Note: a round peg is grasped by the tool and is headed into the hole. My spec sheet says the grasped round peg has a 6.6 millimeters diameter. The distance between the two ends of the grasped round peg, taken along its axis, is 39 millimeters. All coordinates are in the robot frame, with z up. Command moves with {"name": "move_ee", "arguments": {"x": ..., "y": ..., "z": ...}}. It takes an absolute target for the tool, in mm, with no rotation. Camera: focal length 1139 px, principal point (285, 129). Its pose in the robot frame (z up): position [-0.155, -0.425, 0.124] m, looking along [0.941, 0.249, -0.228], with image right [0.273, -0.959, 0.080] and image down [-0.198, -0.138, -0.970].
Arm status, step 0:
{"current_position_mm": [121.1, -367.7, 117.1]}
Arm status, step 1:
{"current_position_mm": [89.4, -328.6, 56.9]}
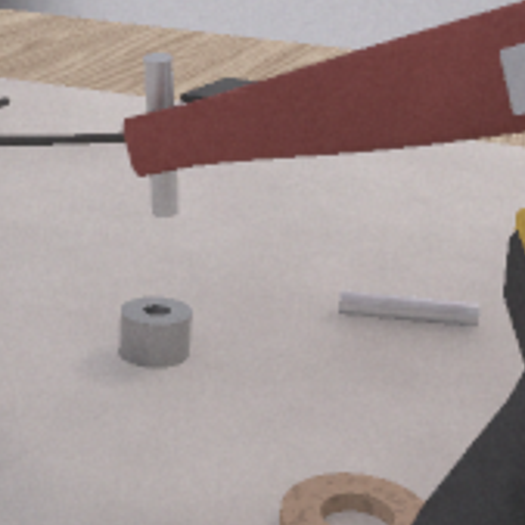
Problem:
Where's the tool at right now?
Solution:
[89.4, -328.6, 56.9]
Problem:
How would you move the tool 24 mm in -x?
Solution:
{"name": "move_ee", "arguments": {"x": 65.4, "y": -328.6, "z": 56.9}}
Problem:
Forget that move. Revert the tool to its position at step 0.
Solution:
{"name": "move_ee", "arguments": {"x": 121.1, "y": -367.7, "z": 117.1}}
